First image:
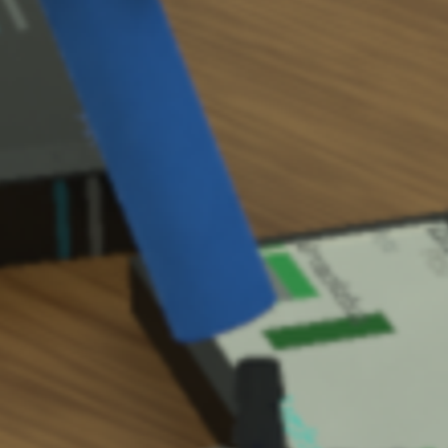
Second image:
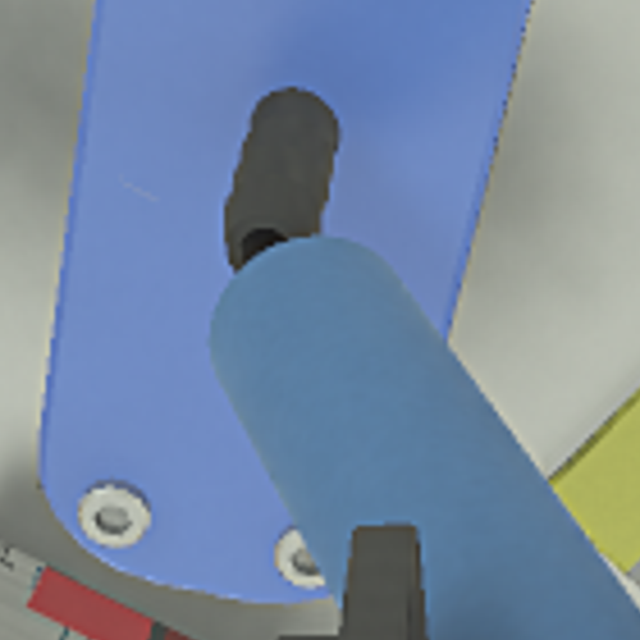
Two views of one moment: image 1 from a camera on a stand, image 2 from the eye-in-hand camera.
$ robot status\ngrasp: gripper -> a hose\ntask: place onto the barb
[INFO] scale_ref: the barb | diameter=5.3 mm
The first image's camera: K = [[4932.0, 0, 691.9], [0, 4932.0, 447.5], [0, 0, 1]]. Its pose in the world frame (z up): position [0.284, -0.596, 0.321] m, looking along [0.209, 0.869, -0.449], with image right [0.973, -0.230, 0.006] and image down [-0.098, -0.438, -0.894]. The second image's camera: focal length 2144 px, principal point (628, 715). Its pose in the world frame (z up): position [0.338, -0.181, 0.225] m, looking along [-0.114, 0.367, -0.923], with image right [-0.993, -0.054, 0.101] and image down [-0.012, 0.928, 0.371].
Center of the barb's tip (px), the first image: (258, 360)
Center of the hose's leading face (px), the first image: (227, 320)
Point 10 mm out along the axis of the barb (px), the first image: (256, 259)
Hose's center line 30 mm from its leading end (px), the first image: (115, 39)
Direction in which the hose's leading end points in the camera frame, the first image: [0.34, 0.90, 0.28]
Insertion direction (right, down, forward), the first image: [0.00, 0.98, 0.20]
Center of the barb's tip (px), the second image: (265, 251)
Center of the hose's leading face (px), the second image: (310, 332)
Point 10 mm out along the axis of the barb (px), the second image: (244, 337)
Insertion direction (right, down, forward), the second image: [-0.03, -0.59, 0.80]
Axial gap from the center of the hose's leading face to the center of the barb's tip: 4 mm
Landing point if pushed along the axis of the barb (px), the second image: (316, 301)
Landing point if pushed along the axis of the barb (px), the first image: (228, 356)
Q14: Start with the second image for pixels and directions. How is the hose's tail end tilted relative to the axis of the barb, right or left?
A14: Right
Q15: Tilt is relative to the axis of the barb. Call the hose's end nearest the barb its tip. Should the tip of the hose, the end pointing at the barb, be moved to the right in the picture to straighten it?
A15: Yes
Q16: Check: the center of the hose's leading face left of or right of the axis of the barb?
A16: Right
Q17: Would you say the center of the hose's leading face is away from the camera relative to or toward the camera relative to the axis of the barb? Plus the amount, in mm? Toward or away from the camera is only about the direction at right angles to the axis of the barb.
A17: Away, 2 mm
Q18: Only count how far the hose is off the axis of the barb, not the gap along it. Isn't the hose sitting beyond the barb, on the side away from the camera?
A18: Yes
